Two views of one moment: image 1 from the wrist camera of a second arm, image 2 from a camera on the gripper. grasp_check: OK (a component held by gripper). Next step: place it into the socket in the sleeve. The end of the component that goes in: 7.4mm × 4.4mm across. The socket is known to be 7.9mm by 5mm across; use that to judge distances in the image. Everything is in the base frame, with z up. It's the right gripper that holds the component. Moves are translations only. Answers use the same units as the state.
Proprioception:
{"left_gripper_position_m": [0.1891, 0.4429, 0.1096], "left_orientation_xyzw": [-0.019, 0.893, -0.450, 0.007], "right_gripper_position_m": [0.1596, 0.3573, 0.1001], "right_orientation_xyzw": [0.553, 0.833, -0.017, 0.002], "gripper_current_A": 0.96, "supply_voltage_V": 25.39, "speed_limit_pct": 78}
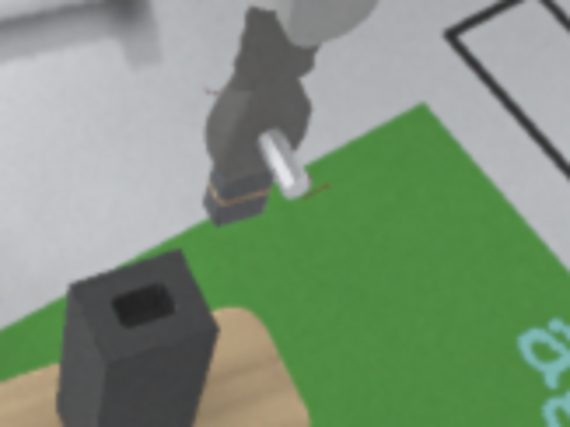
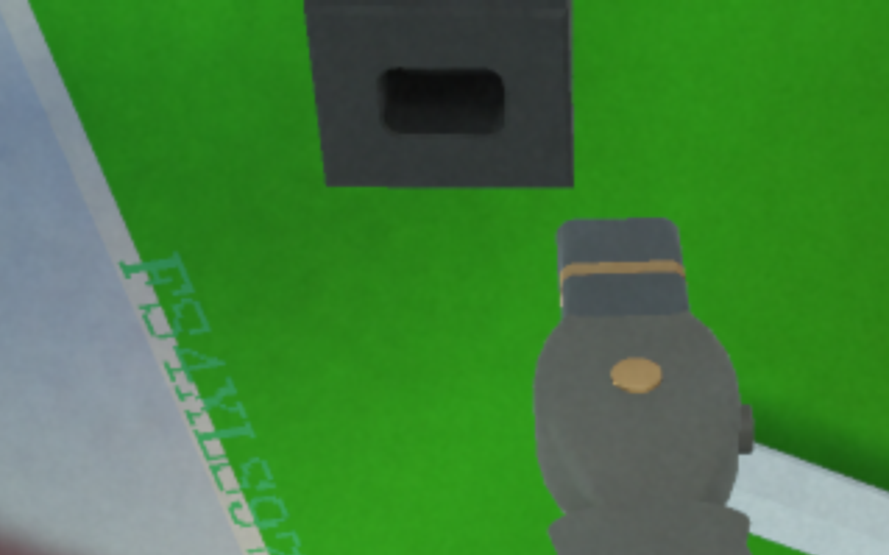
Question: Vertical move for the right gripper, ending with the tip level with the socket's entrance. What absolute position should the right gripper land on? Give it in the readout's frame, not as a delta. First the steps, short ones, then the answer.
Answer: Now at [0.1596, 0.3573, 0.1001]
Move by [0.0000, 0.0000, -0.0167]
x: 0.1596 + 0.0000 = 0.1596
y: 0.3573 + 0.0000 = 0.3573
z: 0.1001 - 0.0167 = 0.0834
Answer: [0.1596, 0.3573, 0.0834]
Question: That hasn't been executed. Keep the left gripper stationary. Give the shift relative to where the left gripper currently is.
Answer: [0.0000, 0.0000, 0.0000]
